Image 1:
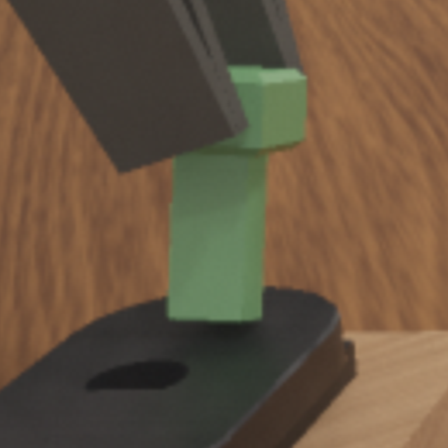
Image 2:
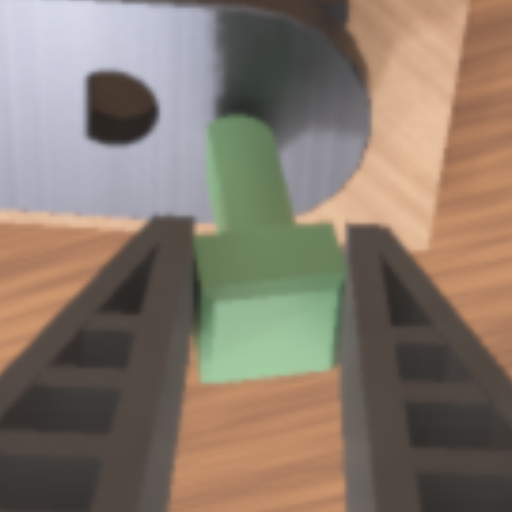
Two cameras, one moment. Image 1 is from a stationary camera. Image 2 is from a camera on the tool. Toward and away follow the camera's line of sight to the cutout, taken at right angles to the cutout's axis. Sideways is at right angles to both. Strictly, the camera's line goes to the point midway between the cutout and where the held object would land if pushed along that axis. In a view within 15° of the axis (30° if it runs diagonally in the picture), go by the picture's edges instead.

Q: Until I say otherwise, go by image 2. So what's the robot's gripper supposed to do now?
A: Swing the grasped peg's tail end 13 degrees left and 3 degrees towards the camera, pivoting on its tip. Shift the grasped peg 13.2 mm left and 1.5 mm towards the camera. Then push it straight in.
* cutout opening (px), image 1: (137, 378)
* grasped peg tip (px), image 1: (214, 317)
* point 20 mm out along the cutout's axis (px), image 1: (110, 188)
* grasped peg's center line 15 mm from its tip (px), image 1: (220, 176)
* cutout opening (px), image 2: (112, 108)
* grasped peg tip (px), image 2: (231, 148)
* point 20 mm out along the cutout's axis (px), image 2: (84, 230)
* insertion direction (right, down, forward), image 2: [0.02, -0.58, 0.82]
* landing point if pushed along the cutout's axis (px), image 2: (232, 139)
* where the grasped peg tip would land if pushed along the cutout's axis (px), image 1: (216, 332)
